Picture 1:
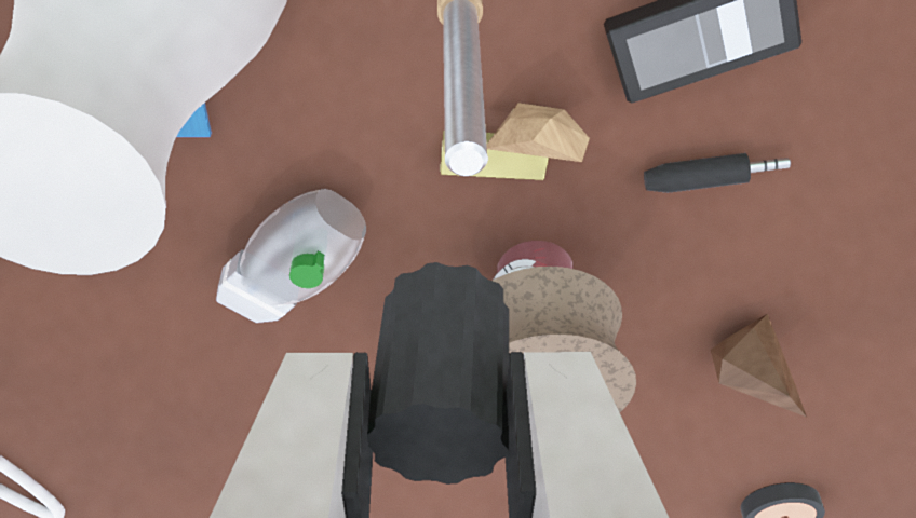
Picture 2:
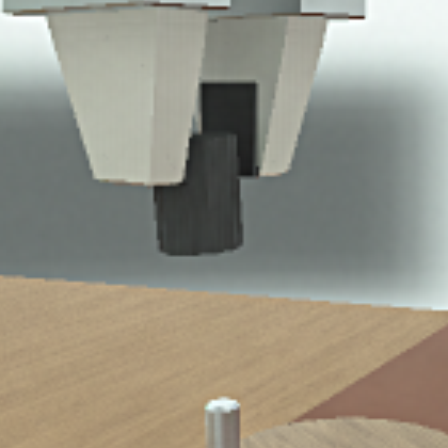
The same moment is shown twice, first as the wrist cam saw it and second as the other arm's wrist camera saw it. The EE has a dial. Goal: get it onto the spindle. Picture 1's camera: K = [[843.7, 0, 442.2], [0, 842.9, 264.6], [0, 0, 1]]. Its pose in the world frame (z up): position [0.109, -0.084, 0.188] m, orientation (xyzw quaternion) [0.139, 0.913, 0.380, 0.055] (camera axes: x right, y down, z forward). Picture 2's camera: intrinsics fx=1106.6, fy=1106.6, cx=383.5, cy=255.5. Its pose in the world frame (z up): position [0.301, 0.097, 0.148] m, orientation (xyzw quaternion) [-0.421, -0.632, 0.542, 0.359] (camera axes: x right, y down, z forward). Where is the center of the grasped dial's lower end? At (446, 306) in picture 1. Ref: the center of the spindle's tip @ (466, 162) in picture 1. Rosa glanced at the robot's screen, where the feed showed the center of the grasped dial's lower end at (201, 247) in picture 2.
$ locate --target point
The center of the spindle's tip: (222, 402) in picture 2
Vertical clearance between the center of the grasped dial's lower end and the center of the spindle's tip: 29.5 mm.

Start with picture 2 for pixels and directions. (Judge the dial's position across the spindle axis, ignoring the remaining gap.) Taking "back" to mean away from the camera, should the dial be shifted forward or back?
back
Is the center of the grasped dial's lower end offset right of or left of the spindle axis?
left
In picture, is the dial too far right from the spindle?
No
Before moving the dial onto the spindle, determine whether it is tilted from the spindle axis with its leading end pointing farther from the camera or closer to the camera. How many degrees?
2 degrees farther
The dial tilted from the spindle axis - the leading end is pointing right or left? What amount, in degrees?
3 degrees right
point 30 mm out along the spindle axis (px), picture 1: (472, 314)
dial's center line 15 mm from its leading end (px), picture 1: (439, 406)
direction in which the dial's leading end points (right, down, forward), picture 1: [0.06, -0.71, 0.71]
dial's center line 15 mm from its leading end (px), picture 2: (194, 165)
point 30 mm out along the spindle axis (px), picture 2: (218, 243)
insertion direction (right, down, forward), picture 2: [0.00, 0.99, 0.15]
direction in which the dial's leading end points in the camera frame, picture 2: [0.05, 0.98, 0.20]
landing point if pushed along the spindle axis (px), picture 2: (205, 405)
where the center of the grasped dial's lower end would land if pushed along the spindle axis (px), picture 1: (445, 157)
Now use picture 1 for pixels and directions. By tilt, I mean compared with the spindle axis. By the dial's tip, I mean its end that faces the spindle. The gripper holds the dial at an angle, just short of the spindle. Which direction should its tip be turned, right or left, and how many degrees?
Left, 4 degrees
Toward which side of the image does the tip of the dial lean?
Right
